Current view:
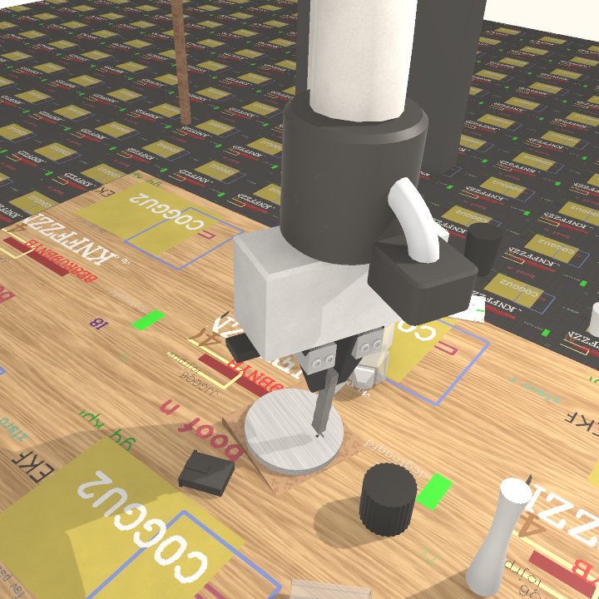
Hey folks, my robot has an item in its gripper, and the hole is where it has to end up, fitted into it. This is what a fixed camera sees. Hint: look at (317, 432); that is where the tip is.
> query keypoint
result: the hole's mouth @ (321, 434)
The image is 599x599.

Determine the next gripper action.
Move the item 3 mm right and 3 mm to the far side. Then push it straight in.

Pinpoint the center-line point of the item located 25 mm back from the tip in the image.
(322, 409)

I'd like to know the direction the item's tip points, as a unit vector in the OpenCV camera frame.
[-0.11, 0.71, 0.69]

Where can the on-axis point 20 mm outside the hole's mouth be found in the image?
(324, 415)

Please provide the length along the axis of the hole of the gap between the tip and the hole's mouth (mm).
5

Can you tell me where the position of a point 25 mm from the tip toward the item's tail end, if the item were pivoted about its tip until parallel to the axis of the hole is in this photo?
(321, 408)

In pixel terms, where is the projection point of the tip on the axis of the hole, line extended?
(322, 429)

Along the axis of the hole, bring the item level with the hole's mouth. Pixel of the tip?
(316, 436)
